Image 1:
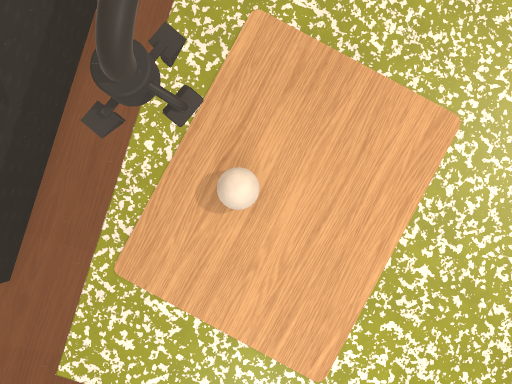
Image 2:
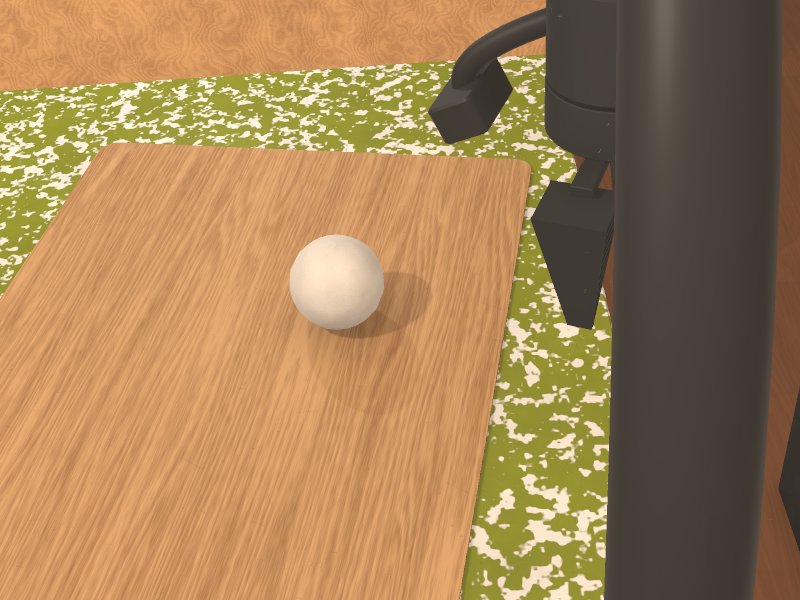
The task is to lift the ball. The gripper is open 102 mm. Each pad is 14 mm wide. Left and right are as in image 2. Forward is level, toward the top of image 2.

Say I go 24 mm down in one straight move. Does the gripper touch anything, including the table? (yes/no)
no
